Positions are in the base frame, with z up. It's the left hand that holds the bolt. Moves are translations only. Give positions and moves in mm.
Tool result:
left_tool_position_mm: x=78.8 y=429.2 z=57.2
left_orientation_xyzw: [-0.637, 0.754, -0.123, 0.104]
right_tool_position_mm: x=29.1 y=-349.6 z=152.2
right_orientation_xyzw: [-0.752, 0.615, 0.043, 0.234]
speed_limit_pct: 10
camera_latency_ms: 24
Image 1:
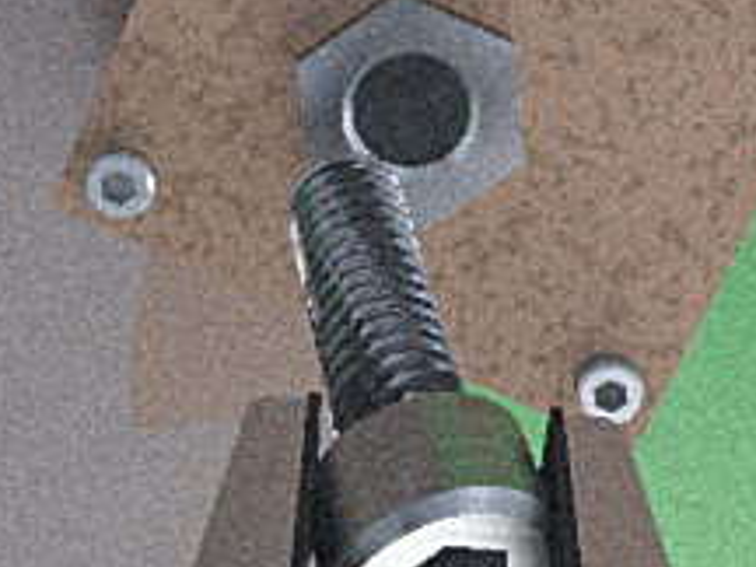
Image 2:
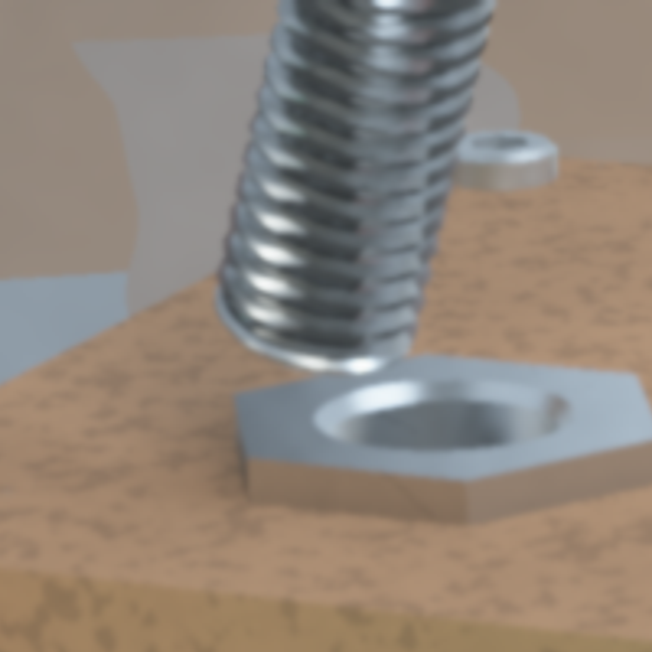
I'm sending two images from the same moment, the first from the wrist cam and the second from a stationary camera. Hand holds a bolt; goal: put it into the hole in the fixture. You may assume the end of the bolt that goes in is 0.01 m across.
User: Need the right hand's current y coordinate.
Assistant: -349.6 mm
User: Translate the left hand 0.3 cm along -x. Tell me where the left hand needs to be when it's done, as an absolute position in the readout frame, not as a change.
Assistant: x=75.8 y=429.2 z=57.2
